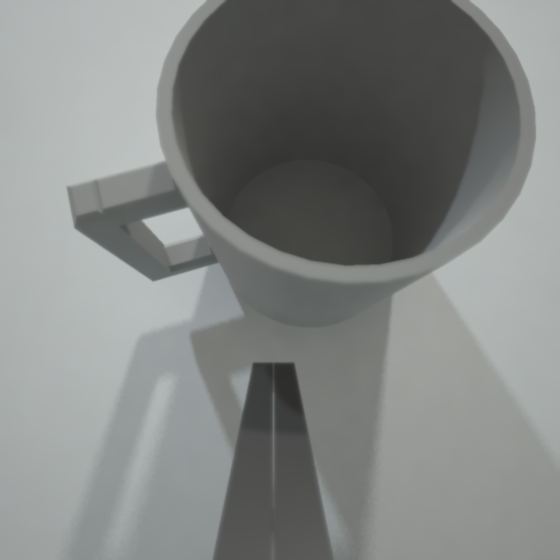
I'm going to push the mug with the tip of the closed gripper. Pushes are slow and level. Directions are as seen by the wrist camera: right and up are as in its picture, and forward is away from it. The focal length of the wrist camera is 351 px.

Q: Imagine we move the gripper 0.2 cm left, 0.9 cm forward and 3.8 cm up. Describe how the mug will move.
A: It slides, and turns clockwise by about 5° (seen from above).
